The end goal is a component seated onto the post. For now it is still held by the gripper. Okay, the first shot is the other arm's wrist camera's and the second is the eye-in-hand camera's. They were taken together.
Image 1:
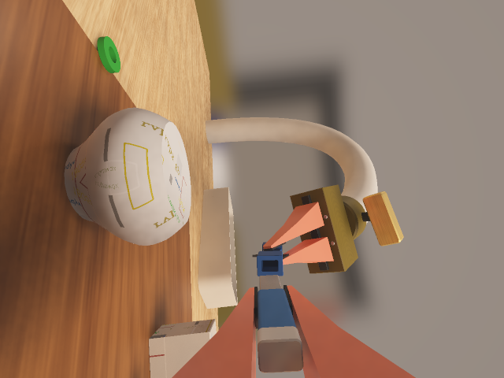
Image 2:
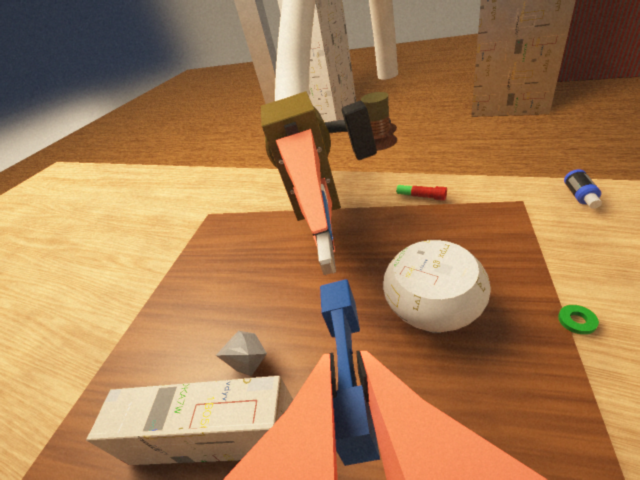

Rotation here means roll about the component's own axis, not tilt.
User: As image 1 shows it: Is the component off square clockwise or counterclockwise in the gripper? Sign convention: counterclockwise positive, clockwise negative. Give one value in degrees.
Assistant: -12
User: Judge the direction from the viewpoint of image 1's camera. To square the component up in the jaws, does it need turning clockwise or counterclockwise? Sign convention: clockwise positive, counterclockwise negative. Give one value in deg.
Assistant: -12
